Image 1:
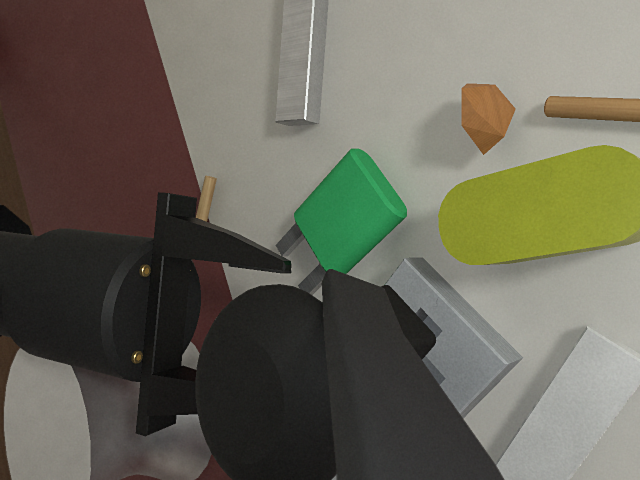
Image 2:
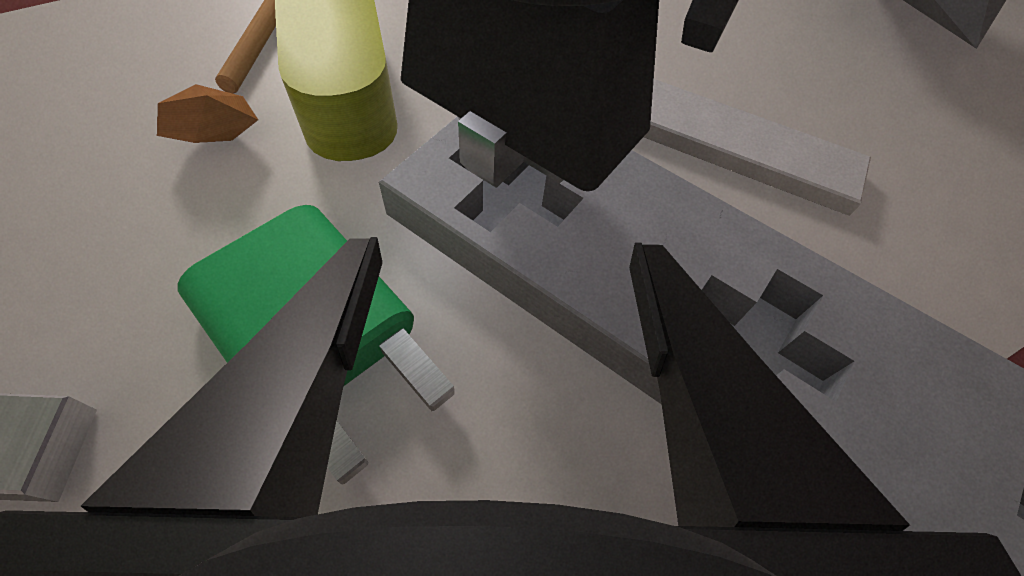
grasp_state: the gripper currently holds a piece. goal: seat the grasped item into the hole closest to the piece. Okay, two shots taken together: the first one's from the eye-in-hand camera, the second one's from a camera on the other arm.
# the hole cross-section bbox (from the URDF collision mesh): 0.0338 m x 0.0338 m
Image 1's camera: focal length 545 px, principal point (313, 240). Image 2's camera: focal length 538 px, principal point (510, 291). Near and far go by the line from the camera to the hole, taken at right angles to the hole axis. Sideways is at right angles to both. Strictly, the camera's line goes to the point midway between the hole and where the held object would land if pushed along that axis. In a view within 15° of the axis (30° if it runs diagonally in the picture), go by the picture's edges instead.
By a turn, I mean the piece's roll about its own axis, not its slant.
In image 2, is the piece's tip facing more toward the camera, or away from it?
Away

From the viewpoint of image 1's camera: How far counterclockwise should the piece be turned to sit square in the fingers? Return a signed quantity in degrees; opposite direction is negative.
13
